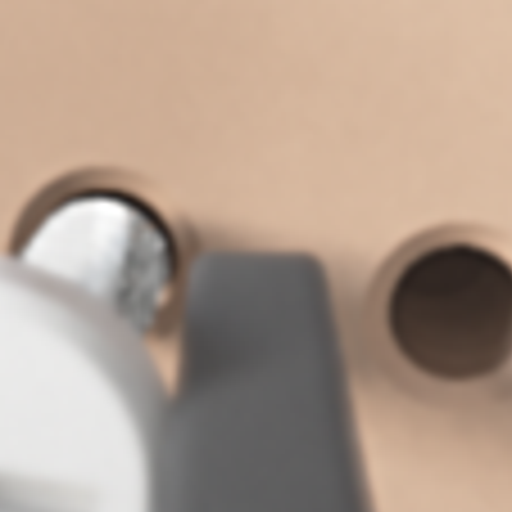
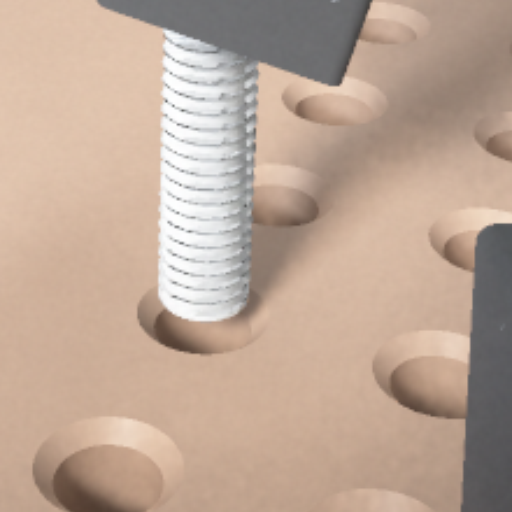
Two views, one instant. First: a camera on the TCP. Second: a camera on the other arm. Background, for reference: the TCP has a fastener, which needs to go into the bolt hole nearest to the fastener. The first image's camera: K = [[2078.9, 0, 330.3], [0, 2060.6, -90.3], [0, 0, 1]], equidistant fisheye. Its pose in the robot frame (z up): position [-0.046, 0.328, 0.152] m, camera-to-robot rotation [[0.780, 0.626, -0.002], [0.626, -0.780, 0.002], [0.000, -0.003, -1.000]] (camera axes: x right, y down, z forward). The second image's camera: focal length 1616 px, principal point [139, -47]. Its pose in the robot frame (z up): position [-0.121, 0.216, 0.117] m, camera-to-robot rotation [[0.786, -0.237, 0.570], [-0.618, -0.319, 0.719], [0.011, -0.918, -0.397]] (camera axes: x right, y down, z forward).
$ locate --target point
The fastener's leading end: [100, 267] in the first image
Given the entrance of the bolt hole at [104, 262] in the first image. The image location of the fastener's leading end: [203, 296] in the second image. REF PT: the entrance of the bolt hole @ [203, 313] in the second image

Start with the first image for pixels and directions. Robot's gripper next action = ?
It's lined up and straight, so push it straight in.

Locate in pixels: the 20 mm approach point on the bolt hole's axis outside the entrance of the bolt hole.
[60, 329]

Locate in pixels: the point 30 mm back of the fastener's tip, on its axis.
[25, 381]

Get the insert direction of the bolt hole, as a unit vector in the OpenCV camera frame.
[0.00, 0.00, 1.00]

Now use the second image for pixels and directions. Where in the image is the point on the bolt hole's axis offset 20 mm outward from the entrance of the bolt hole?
[209, 111]

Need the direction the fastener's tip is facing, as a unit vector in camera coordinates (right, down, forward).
[-0.01, 0.92, 0.40]

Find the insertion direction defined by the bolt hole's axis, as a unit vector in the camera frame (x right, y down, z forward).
[-0.01, 0.92, 0.40]

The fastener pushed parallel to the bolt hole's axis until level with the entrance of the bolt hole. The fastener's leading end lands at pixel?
[203, 313]

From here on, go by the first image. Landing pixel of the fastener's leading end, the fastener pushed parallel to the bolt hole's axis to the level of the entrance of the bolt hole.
[103, 262]
